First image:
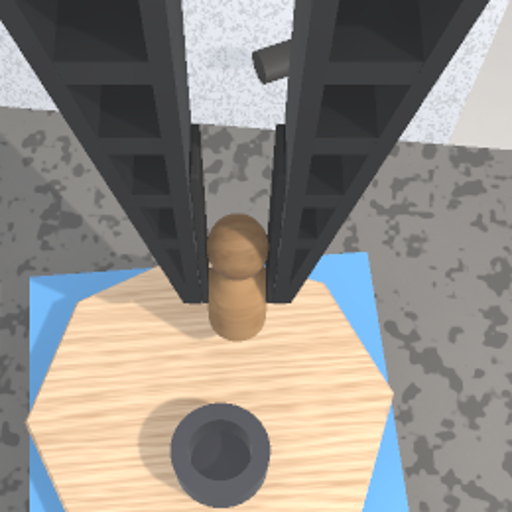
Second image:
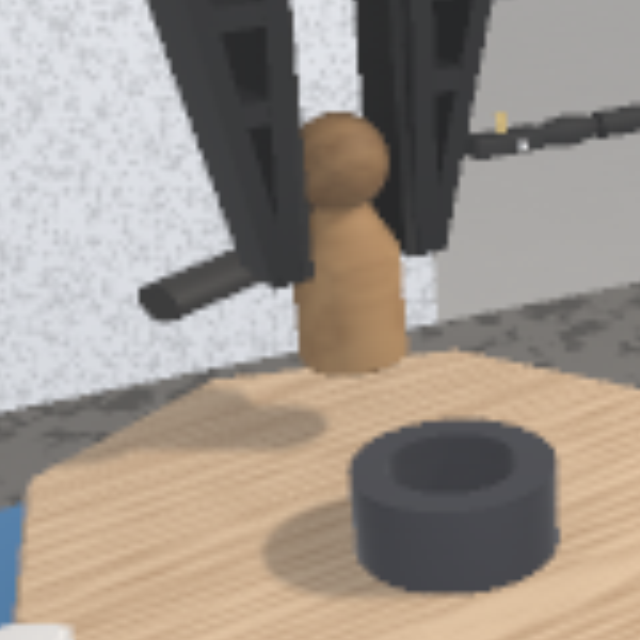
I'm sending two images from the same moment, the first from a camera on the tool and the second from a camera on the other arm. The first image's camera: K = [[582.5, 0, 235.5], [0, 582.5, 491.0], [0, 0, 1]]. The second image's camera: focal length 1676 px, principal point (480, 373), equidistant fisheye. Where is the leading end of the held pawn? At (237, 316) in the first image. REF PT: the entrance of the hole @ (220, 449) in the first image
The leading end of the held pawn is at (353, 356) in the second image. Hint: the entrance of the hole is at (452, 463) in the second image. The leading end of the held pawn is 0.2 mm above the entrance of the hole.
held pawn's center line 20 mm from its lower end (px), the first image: (237, 273)
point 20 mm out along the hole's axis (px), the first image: (218, 422)
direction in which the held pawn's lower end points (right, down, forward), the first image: [0.00, 0.24, 0.97]
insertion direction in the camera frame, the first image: [0.00, 0.24, 0.97]
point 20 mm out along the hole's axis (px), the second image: (443, 315)
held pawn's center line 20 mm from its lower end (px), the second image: (343, 226)
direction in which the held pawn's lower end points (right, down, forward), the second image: [0.05, 0.92, 0.40]
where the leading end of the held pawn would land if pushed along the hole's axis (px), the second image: (353, 357)
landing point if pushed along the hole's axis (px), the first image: (237, 316)
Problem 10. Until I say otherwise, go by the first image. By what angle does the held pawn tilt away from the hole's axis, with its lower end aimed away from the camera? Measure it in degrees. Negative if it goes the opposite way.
0
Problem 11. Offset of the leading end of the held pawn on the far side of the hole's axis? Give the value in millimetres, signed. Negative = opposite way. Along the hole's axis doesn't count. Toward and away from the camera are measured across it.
38.5
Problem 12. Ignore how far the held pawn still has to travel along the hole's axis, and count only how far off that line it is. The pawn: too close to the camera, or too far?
Too far
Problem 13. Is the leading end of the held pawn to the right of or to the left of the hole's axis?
right
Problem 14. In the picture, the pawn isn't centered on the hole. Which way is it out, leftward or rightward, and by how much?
Rightward, 5.5 mm
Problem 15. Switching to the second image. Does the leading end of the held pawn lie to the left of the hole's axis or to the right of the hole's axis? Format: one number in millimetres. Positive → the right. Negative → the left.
-12.2
